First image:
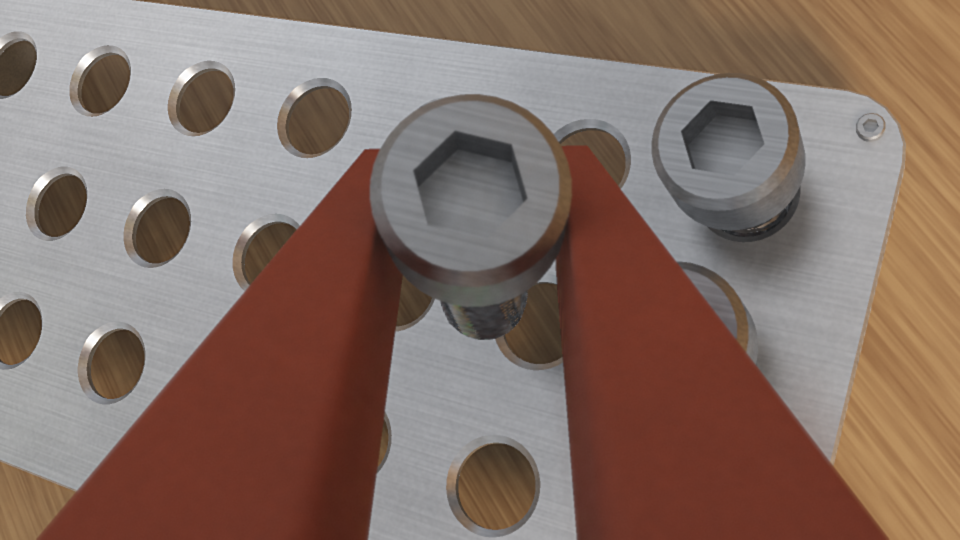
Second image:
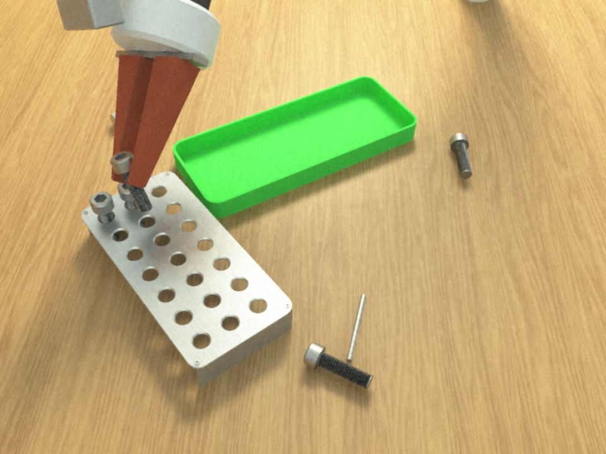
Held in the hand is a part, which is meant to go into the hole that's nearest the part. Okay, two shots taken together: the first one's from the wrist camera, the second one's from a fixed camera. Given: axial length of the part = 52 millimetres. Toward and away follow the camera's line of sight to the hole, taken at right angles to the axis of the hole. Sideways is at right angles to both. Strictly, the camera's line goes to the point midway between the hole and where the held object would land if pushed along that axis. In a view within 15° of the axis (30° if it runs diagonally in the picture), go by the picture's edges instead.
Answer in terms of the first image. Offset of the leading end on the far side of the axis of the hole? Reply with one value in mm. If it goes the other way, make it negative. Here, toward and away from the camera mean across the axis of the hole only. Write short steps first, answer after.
The first image: leading end at [484, 299], hole at [539, 321]
The second image: leading end at [146, 209], hole at [147, 221]
Let g be the gap along the axis, d the offset away from the first image's camera, and s the offset downward in the first image
s ≈ 1.4 mm
In the first image it looks 8.1 mm out along the axis: 0.37 g + 0.93 d - 0.01 s = 8.1
In the second image it looks 10.0 mm out along the axis: 0.68 g - 0.73 d + 0.04 s = 10.0
Solving: g = 16.8 mm, d = 2.0 mm
Answer: 2.0
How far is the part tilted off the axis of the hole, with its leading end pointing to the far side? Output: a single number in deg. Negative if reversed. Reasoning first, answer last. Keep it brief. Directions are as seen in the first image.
Leading end at [484, 299]
50 mm back along its center line: [471, 191]
If it were straight, that would be at [296, 191]
The difference has a component of 133.4 px to the near side
At about 8.97 px/mm, that's 133.4 / 8.97 = 14.9 mm
Its back end leans asin(14.9 / 50) = 17° that way, so its leading end points to the far side
Answer: 17
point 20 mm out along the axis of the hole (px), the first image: [492, 293]
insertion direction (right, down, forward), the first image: [0.37, 0.24, 0.90]
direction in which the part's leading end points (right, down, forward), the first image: [0.03, 0.23, 0.97]
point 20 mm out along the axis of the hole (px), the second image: [143, 205]
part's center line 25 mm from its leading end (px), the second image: [134, 184]
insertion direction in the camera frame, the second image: [-0.02, 0.65, 0.76]
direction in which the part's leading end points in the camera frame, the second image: [0.25, 0.78, 0.58]
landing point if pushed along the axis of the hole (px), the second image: [149, 222]
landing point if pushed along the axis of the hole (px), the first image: [523, 322]
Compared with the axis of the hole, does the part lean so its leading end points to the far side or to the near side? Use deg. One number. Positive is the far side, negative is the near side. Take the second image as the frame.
-17
